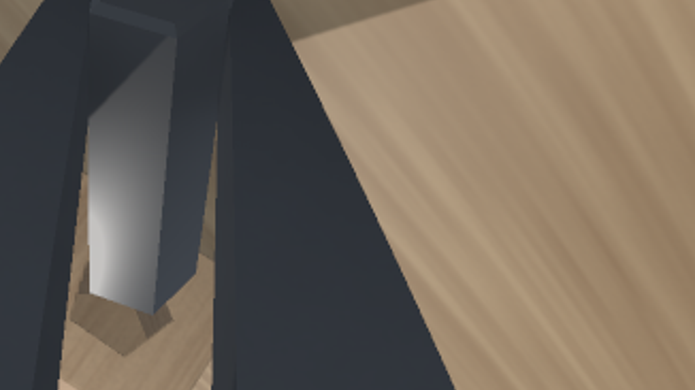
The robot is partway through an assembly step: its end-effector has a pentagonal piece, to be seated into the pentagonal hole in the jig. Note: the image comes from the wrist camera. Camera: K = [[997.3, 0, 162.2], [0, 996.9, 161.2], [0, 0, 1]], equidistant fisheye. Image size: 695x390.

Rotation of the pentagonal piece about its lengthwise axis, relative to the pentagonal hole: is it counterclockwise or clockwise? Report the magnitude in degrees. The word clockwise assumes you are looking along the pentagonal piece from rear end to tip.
Counterclockwise, 8 degrees
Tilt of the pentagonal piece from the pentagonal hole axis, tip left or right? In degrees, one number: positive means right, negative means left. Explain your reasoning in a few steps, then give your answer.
Tip at (138, 272)
30 mm back along its center line: (150, 91)
If it were straight, that would be at (207, 161)
The difference has a component of 53.5 px left
At about 10.32 px/mm, that's 53.5 / 10.32 = 5.2 mm
Its rear end leans asin(5.2 / 30) = 10° that way, so its tip points right
Answer: 10
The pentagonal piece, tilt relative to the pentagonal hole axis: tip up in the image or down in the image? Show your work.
Tip at (138, 272)
30 mm back along its center line: (150, 91)
If it were straight, that would be at (207, 161)
The difference has a component of 71.2 px up in the image
At about 9.25 px/mm, that's 71.2 / 9.25 = 7.7 mm
Its rear end leans asin(7.7 / 30) = 15° that way, so its tip points down in the image
Answer: Down
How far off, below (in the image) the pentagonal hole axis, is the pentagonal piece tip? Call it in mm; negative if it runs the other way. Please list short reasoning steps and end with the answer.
Tip at (138, 272), pentagonal hole at (121, 302)
Gap along the axis ≈ 10.7 mm
Pushed straight in, it lands at (121, 300)
Its miss has a component of 1.4 px up in the image
Scale that way ≈ 7.32 px/mm
Offset = 1.4 / 7.32 = 0.2 mm
Answer: -0.2
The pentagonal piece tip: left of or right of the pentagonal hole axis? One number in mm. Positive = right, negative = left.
-0.1
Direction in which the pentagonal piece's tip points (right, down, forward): [-0.05, 0.67, 0.74]
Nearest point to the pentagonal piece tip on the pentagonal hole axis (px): (139, 274)
